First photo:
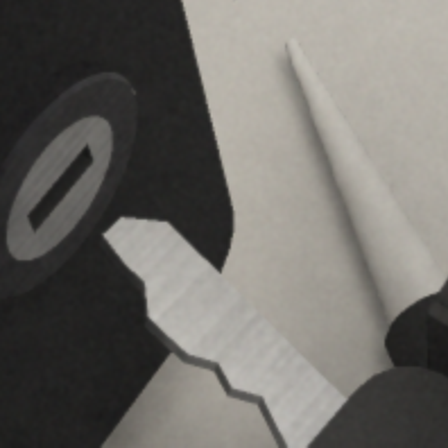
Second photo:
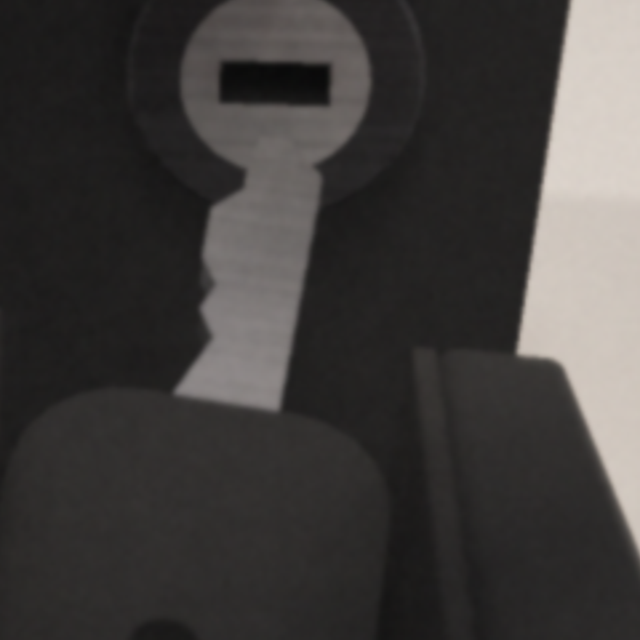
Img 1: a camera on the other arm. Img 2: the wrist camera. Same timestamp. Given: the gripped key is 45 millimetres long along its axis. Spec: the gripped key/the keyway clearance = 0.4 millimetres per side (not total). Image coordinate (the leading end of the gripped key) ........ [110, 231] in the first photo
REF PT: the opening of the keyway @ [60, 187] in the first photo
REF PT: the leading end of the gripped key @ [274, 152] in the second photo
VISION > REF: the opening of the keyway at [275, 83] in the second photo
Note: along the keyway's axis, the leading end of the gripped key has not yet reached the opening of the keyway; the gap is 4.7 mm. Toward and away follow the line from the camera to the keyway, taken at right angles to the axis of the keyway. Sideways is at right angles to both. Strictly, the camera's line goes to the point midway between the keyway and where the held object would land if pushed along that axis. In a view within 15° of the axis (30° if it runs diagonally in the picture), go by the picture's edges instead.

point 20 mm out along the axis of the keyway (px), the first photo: [253, 309]
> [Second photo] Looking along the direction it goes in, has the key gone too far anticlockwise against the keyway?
No
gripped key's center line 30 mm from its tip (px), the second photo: [197, 507]
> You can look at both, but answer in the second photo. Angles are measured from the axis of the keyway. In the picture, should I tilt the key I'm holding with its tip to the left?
Yes
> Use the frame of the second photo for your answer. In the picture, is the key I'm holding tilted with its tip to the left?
No
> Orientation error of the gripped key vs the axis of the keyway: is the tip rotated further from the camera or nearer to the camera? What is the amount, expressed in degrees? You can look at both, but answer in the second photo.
nearer, 17°
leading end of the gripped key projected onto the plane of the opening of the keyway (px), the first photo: [68, 204]
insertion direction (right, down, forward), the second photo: [0.04, -0.61, 0.79]
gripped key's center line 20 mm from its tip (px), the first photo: [284, 405]
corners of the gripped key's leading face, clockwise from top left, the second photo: [260, 136], [291, 141], [288, 169], [257, 164]
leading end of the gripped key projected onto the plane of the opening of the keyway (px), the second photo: [275, 125]
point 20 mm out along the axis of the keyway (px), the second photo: [271, 213]
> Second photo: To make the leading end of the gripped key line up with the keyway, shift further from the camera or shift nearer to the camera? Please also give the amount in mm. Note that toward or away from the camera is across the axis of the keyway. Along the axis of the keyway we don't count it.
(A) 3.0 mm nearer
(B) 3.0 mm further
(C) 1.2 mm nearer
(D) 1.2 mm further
A
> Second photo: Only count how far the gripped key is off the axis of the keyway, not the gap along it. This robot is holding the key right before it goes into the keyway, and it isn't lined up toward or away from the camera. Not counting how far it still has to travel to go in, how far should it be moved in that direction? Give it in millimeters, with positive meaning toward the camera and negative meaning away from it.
+3.0 mm
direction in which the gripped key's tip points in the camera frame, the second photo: [0.17, -0.81, 0.57]
